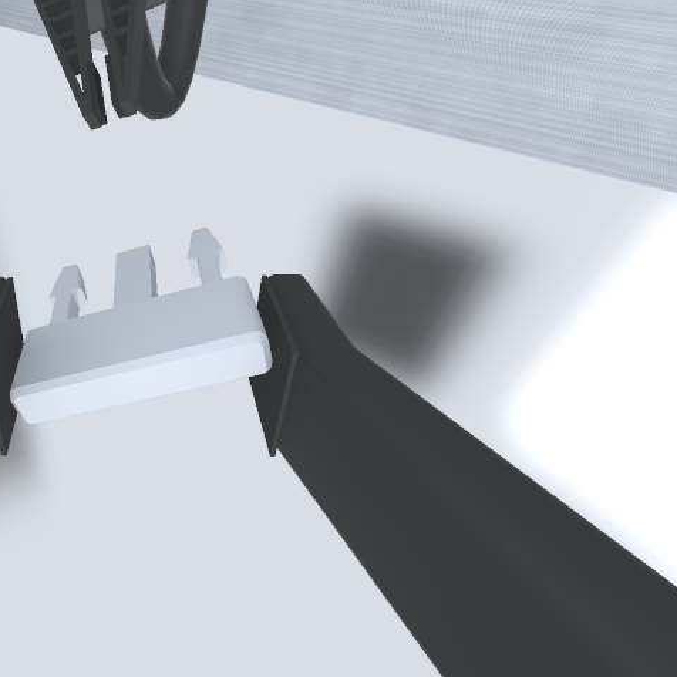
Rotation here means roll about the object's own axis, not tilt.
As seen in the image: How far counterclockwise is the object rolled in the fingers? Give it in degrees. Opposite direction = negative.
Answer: 17
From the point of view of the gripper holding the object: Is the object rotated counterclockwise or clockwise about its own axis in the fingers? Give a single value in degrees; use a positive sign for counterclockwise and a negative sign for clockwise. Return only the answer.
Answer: 17
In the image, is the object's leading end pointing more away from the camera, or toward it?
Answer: away
